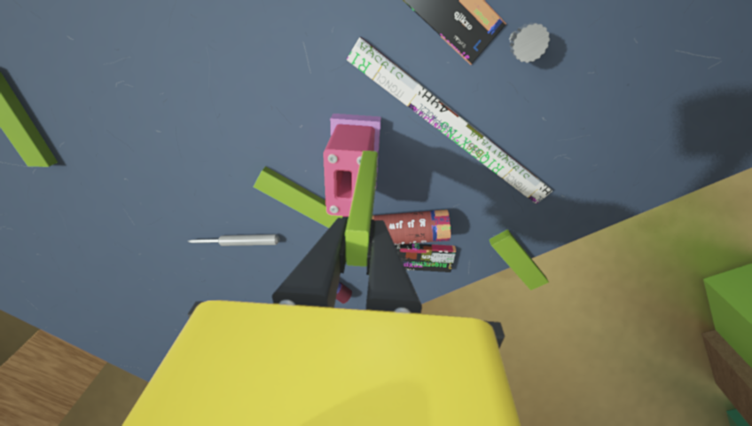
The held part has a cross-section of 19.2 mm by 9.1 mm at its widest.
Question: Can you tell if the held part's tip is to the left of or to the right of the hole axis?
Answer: right
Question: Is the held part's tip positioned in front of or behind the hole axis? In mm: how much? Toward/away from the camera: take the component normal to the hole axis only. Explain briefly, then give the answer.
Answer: Tip at [369, 165], hole at [343, 185]
Gap along the axis ≈ 1.8 mm
Pushed straight in, it lands at [369, 164]
Its miss has a component of 26.6 px toward the viewer
Scale that way ≈ 1.42 px/mm
Offset = 26.6 / 1.42 = 18.7 mm
Final answer: in front, 18.7 mm
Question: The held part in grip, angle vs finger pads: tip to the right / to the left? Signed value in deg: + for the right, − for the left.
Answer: 0
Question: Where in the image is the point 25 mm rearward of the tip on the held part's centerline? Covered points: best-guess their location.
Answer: [366, 186]
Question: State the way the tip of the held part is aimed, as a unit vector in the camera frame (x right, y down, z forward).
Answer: [0.05, -0.57, 0.82]
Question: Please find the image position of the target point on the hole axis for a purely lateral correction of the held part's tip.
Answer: [343, 187]
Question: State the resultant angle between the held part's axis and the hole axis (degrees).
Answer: 0°
